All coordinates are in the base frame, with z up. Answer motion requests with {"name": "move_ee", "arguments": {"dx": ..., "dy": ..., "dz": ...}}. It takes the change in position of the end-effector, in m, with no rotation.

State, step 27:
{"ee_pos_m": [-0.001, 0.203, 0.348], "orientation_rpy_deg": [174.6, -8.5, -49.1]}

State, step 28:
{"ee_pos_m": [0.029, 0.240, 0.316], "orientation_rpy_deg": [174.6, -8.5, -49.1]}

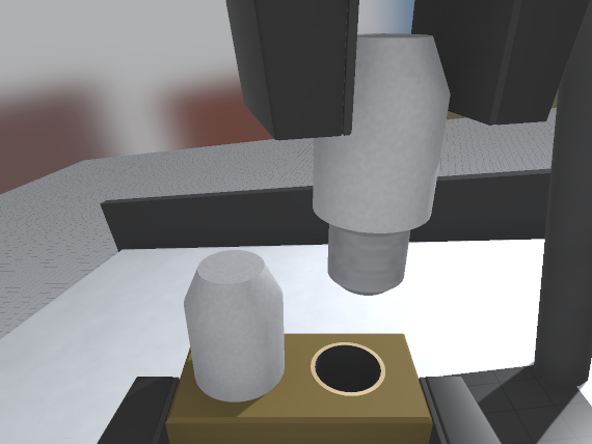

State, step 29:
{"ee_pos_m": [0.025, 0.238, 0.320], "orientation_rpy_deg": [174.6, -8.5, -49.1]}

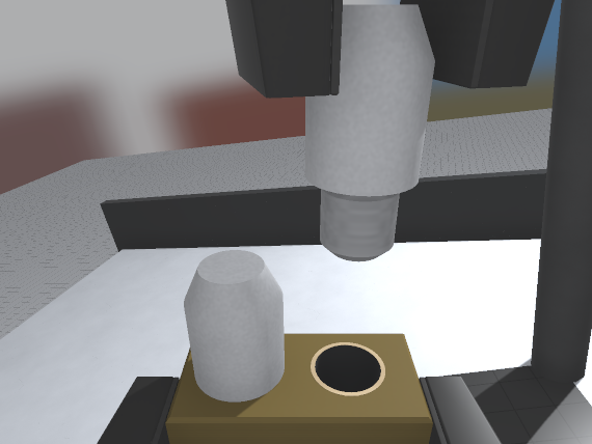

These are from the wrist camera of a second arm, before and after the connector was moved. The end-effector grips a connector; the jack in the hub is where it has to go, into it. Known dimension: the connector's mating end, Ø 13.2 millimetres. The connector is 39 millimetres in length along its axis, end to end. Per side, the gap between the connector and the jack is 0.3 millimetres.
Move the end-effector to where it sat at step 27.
{"name": "move_ee", "arguments": {"dx": -0.026, "dy": -0.035, "dz": 0.028}}
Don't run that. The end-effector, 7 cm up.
{"name": "move_ee", "arguments": {"dx": 0.000, "dy": 0.000, "dz": 0.070}}
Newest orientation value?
[174.6, -8.5, -49.1]
